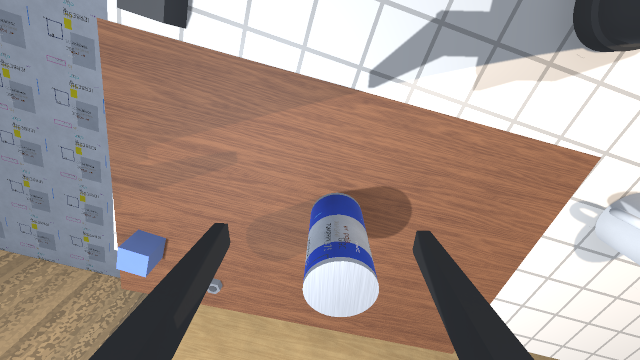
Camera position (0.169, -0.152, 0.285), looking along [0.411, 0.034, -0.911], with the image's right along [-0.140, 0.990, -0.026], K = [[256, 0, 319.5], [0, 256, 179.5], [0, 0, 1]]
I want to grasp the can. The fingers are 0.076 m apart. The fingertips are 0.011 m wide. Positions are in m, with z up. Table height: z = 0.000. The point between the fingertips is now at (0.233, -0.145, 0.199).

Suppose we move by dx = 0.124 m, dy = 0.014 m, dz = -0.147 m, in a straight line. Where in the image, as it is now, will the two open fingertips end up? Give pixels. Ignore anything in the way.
(287, 245) and (354, 248)

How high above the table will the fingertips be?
0.052 m

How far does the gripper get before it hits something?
About 0.127 m
